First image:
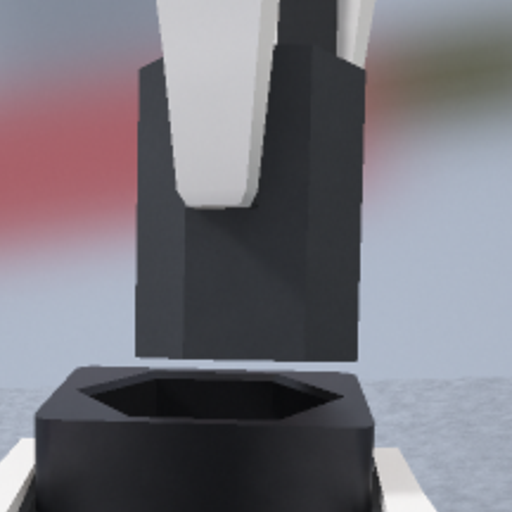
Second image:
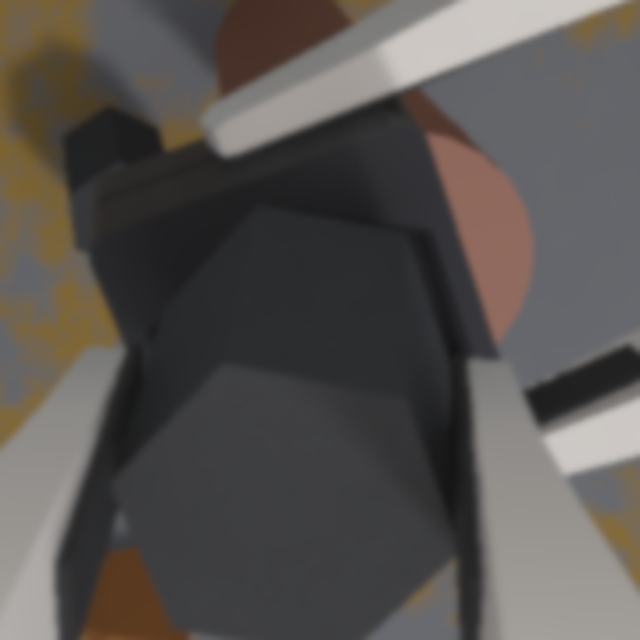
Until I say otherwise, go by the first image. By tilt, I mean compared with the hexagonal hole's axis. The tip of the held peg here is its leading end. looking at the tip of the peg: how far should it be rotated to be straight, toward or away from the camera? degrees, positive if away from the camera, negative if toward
+9°
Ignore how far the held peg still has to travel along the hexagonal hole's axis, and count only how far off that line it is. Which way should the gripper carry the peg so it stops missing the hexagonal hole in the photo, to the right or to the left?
It should carry it to the left.
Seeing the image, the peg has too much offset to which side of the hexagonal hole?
The right
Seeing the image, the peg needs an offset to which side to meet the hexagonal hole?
The left
